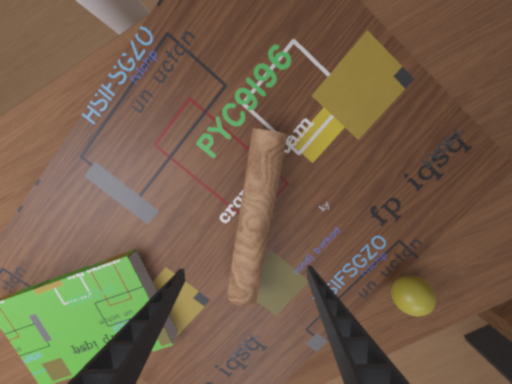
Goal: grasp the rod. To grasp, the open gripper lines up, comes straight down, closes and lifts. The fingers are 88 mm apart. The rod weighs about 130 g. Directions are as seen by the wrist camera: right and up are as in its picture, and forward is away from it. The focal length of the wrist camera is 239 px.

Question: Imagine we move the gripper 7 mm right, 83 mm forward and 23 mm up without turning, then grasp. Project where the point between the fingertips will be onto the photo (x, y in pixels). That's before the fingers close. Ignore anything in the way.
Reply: (256, 225)

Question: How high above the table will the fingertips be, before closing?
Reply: 36 mm

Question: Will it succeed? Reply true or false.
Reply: false

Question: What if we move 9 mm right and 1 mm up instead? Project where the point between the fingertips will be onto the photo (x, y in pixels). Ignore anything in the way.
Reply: (257, 272)

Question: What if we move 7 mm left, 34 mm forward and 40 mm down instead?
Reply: (239, 306)
